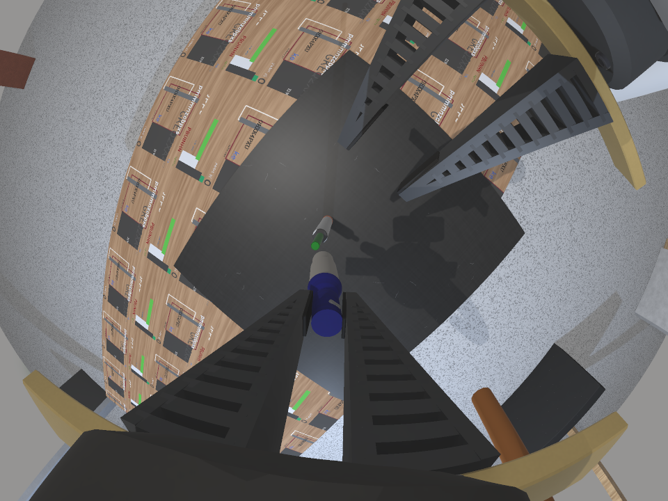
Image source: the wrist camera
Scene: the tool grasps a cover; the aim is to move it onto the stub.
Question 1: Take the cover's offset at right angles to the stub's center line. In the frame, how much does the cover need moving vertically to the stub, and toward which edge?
7 mm, toward the top edge
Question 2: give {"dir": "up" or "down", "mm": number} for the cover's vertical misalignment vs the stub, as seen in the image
{"dir": "down", "mm": 7}
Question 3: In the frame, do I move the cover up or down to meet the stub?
up
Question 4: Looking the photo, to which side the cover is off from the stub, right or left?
Right
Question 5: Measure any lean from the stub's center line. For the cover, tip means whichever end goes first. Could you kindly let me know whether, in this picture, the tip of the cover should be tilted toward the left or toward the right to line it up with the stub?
The tip should be tilted toward the right.
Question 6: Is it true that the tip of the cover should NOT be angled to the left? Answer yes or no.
yes
